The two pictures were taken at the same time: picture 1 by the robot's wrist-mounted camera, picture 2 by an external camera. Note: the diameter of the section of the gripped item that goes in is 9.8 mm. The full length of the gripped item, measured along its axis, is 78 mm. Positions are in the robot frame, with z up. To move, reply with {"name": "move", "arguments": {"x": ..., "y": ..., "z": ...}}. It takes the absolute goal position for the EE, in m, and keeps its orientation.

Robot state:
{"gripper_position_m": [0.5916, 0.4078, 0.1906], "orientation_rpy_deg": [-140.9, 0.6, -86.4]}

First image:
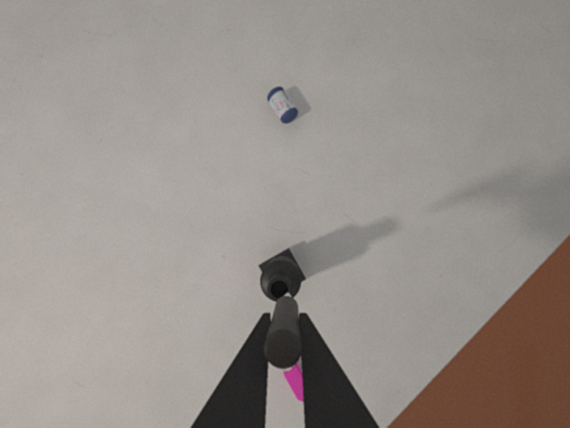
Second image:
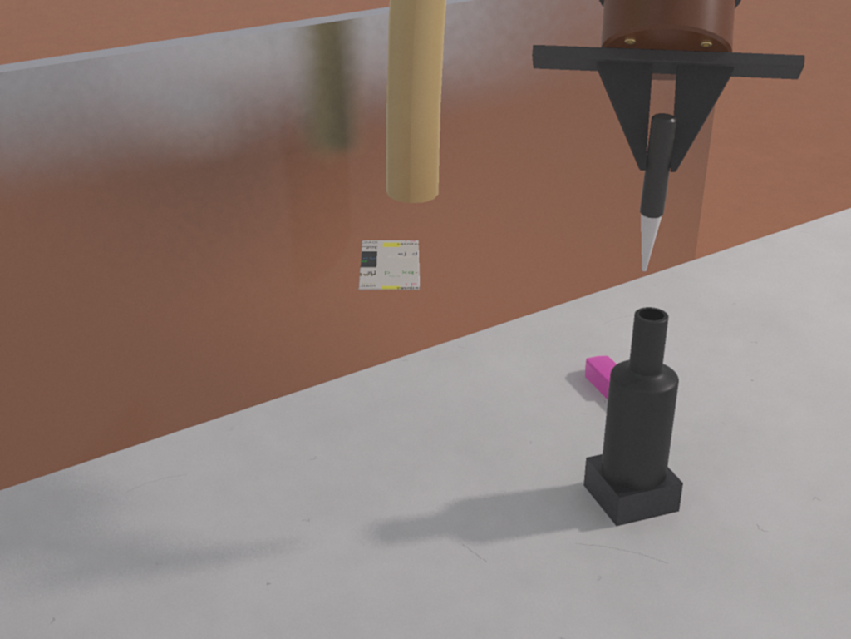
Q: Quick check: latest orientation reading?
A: [-140.9, 0.6, -86.4]
